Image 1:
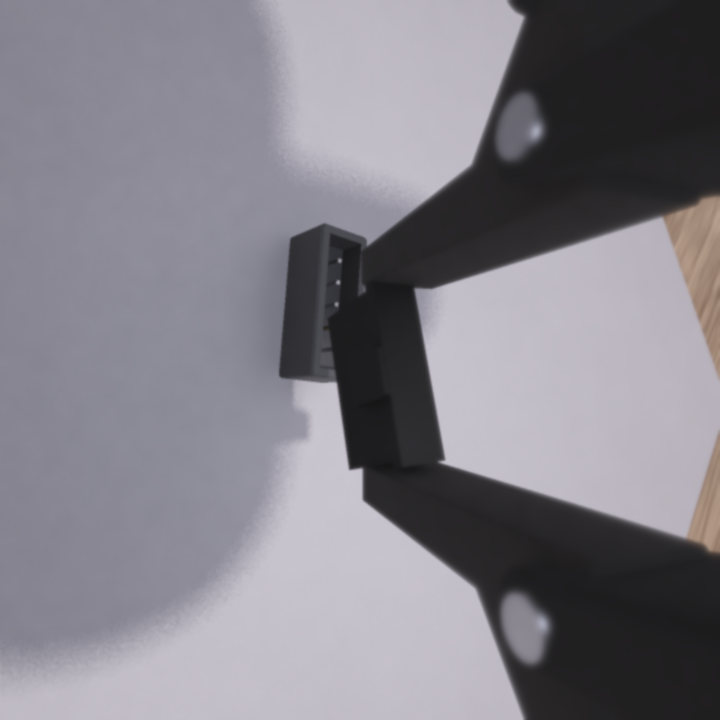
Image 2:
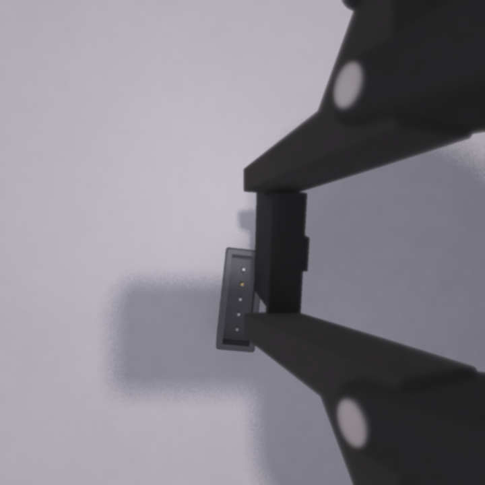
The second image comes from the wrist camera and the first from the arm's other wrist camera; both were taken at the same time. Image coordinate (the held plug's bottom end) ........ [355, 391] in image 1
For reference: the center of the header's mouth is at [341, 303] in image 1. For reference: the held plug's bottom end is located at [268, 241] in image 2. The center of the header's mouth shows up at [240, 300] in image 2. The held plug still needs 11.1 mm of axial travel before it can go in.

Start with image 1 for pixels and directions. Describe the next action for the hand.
Swing the held plug's rear end 12.9° down in the image and 6.5° away from the camera, pivoting on its leading end. Roll it 6.9° clockwise, as seen from its rear end. Shift the held plug 15.2 mm up in the image and 8.1 mm away from the camera. Then guide it straight in.
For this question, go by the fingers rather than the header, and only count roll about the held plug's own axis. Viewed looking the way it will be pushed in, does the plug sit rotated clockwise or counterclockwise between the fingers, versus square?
counterclockwise
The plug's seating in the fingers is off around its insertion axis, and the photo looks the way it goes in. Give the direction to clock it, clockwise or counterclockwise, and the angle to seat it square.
clockwise, 1.5°
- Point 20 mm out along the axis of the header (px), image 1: [420, 285]
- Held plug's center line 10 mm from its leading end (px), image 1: [390, 376]
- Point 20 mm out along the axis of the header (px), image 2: [246, 315]
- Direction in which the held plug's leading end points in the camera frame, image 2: [-0.20, -0.21, 0.96]
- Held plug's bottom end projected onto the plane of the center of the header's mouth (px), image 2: [262, 241]
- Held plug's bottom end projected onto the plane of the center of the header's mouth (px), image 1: [315, 391]
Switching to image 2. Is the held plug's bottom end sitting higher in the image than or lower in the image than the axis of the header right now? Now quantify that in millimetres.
Higher, 16.1 mm
